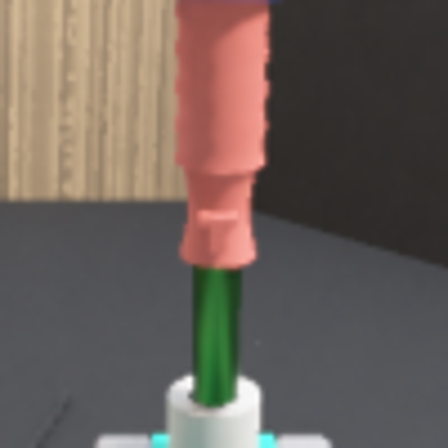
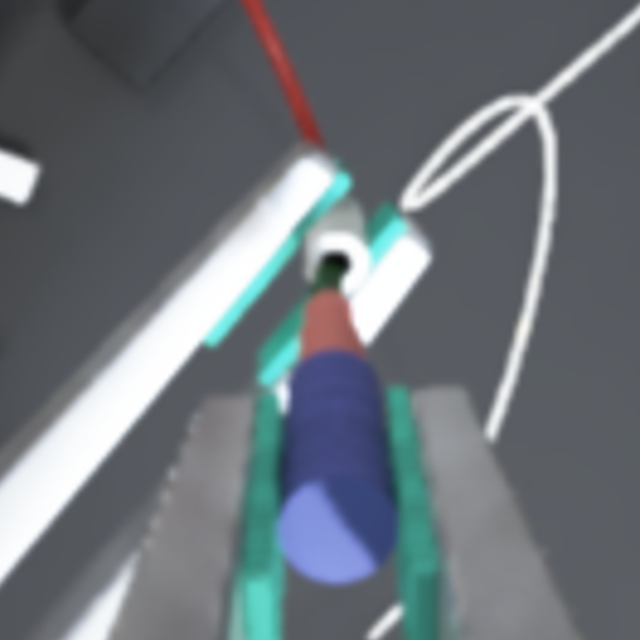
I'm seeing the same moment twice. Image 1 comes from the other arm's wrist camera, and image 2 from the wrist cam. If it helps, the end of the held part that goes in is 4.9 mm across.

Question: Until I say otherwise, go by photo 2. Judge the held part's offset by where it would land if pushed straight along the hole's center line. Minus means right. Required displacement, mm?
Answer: -1 mm

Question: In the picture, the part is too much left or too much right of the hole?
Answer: Too much left

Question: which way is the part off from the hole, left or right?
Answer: left

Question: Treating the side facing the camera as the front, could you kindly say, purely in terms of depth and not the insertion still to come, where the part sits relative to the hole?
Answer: Behind it
